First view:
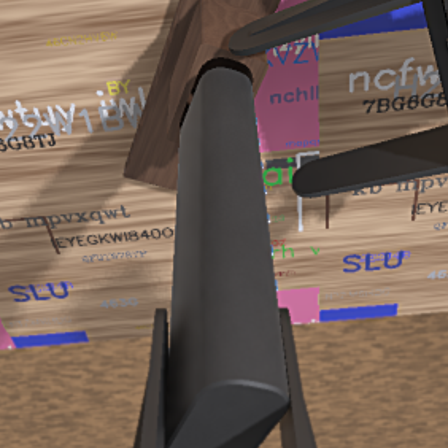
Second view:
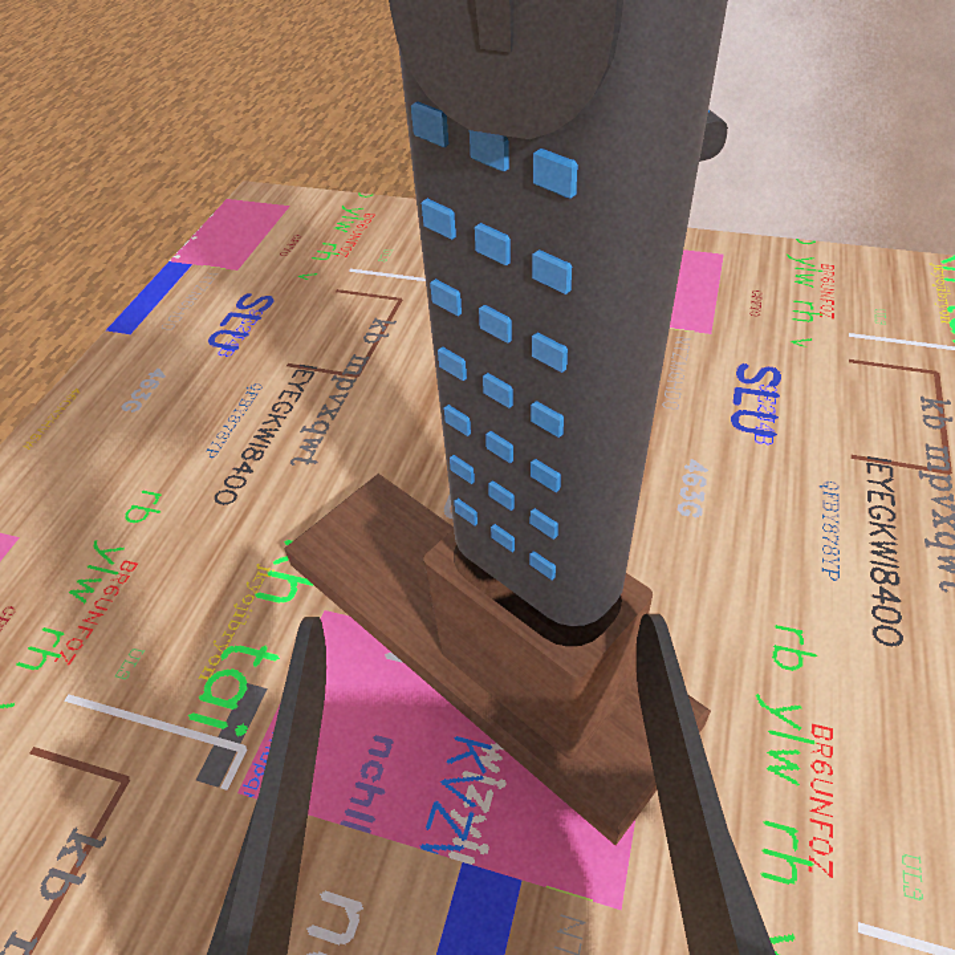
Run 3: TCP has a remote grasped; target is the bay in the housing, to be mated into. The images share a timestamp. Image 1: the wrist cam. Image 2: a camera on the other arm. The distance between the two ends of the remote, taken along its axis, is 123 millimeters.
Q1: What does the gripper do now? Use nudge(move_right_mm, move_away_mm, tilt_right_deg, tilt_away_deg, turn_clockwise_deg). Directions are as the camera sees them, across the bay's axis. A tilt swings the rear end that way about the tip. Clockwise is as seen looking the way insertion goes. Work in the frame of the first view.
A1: nudge(0.2, 0.4, 0, 1, 0)
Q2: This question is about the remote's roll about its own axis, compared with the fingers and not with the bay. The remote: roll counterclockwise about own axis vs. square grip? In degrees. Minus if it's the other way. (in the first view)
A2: -19.5
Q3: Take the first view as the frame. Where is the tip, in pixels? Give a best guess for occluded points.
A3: [215, 112]
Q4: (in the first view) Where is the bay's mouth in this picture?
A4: [215, 103]
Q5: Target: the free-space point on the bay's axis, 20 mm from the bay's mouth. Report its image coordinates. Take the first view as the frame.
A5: [216, 134]
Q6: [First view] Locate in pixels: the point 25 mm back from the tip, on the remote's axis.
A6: [216, 153]
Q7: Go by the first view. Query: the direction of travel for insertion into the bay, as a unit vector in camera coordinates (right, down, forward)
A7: [-0.02, -0.65, 0.76]
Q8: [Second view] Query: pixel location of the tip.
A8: [537, 557]
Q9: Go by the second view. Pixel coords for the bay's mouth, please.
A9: [535, 575]
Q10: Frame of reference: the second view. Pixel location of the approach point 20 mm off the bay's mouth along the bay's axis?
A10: [535, 516]
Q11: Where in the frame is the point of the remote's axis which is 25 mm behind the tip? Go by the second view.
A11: [538, 477]
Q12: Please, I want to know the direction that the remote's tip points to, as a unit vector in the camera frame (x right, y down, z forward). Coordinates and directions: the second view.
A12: [0.05, 0.65, 0.76]
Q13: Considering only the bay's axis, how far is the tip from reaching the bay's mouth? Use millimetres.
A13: 6.4 mm
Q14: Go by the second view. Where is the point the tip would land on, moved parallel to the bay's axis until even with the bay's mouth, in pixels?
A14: [537, 575]
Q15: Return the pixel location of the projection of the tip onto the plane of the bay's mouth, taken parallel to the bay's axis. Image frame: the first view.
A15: [214, 102]
